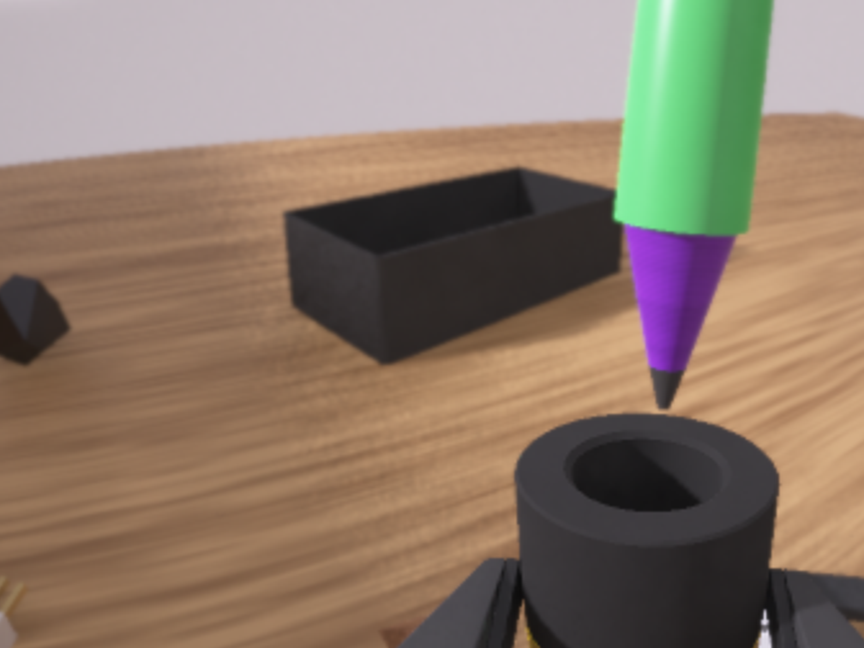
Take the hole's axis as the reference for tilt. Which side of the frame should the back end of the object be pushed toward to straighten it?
Left
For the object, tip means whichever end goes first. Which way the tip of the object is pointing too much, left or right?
It points too much to the left.
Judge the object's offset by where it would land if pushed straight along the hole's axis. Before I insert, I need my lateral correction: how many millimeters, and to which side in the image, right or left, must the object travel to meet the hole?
1 mm, left
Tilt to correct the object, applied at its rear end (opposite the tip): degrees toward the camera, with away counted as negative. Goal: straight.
3°
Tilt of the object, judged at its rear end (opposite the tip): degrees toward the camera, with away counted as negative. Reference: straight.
-3°
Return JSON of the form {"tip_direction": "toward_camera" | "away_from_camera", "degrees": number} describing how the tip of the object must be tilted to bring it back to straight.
{"tip_direction": "away_from_camera", "degrees": 3}
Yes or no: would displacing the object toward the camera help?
No
